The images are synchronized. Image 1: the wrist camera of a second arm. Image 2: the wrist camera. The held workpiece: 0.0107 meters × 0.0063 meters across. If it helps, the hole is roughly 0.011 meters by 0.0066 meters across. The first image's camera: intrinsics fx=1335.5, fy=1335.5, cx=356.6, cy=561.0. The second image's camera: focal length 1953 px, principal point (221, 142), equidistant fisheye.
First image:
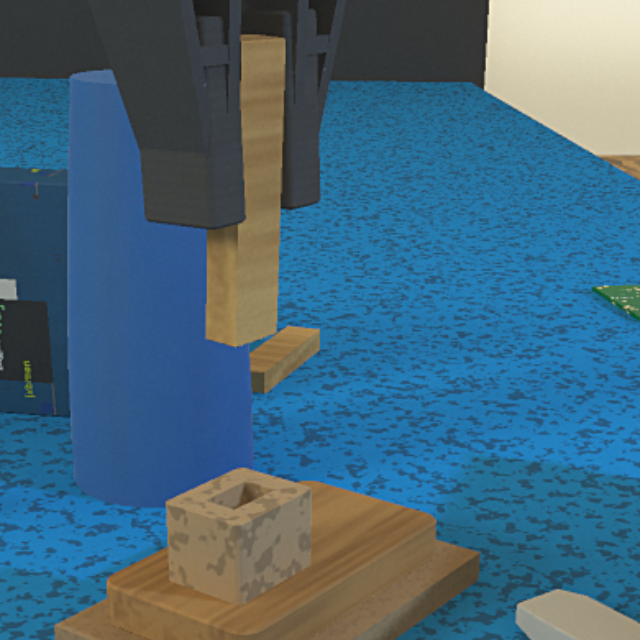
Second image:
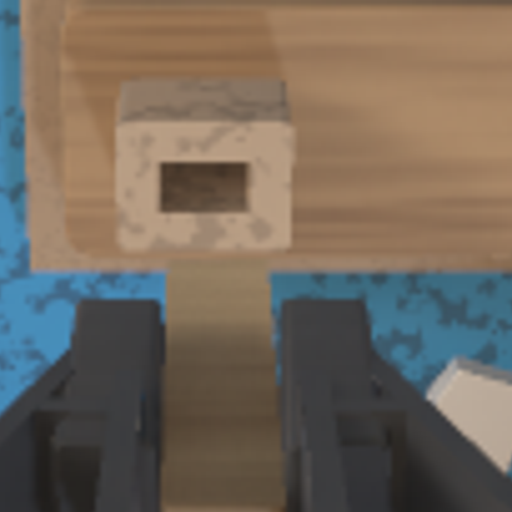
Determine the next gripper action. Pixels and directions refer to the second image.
Swing the held workpiece's rear end 2° toward the camera, pivoting on its tip. Move the held workpiece 1.5 mm left. Then slide it straight in.
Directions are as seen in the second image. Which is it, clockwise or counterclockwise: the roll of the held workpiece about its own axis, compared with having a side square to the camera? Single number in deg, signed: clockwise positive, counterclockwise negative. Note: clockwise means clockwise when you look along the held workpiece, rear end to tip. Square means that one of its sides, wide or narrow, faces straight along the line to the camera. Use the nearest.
+1
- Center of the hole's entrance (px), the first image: (239, 495)
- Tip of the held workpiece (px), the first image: (241, 336)
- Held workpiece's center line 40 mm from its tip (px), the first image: (246, 83)
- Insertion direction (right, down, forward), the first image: [-0.02, 0.90, 0.43]
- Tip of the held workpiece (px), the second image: (217, 285)
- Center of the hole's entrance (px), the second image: (204, 186)
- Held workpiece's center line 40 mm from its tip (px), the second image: (222, 494)
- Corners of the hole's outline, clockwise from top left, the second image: (158, 161), (249, 161), (249, 212), (158, 212)
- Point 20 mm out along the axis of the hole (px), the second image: (203, 256)
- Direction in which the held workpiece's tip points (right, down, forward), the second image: [-0.01, -0.40, 0.92]
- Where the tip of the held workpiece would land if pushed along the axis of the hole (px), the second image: (216, 185)
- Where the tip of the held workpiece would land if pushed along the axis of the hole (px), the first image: (244, 492)
